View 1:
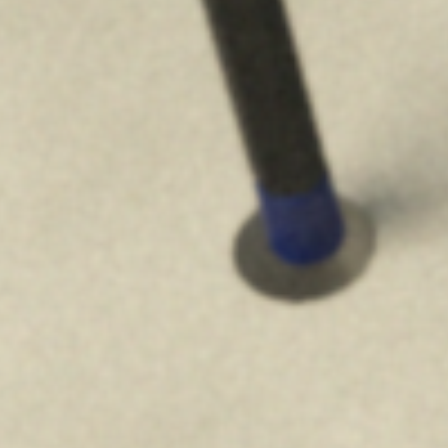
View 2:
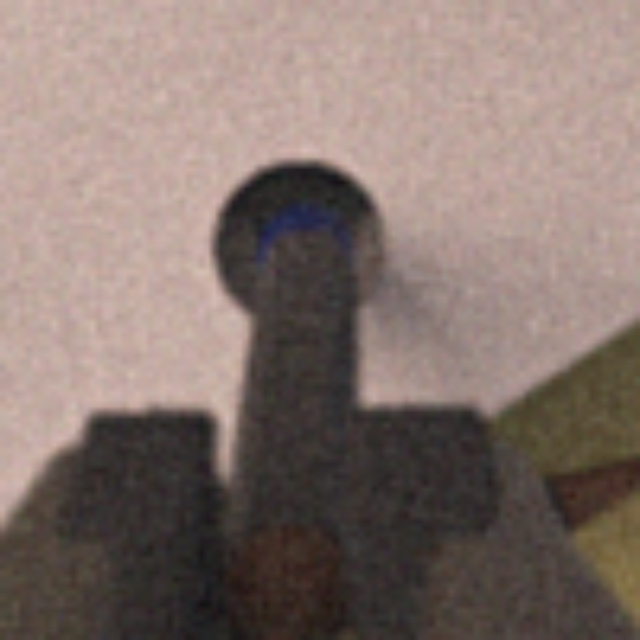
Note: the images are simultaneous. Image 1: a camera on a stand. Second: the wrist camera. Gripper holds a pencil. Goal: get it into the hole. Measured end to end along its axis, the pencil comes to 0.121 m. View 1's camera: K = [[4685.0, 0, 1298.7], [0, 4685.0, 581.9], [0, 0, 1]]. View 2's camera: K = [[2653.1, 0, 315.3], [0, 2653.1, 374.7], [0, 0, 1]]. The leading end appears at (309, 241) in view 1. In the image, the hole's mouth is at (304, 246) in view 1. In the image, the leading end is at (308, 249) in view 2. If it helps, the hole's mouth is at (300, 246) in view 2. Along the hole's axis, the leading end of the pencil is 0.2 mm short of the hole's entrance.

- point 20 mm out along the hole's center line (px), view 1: (272, 126)
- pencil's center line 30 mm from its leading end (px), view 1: (259, 59)
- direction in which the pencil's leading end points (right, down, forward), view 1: [0.00, 0.56, 0.83]
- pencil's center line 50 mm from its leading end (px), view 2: (301, 370)
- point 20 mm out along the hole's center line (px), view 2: (298, 289)
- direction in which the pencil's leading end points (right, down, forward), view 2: [0.01, -0.21, 0.98]
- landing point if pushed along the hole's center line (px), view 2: (308, 249)
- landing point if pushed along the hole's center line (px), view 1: (309, 242)

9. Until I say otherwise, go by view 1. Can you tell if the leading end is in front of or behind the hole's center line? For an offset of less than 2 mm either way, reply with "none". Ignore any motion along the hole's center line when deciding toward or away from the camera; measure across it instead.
none

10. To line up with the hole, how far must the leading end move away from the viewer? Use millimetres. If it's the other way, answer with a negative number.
-0.4

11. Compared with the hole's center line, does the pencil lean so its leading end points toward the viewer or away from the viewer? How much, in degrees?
0°

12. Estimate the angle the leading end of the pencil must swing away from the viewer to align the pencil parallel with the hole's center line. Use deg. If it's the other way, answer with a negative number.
0

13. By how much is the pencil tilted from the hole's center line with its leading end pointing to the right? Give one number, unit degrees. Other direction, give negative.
0

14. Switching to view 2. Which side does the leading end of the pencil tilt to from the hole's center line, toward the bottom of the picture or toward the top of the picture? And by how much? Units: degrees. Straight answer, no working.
0°
